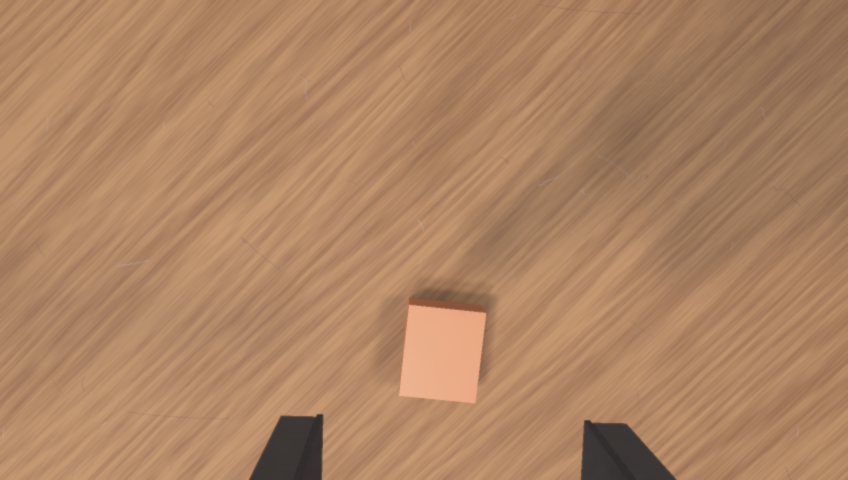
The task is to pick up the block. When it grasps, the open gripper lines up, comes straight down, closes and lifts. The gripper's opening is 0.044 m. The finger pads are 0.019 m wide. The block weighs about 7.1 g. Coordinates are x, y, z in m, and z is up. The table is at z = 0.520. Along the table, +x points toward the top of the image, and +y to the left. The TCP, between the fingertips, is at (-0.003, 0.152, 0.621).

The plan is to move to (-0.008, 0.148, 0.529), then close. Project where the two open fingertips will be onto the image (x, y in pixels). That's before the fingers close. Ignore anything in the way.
(369, 357) and (514, 361)

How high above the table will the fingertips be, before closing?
0.009 m

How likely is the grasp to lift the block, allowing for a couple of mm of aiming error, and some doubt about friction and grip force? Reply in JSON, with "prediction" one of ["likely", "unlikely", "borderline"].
{"prediction": "likely"}
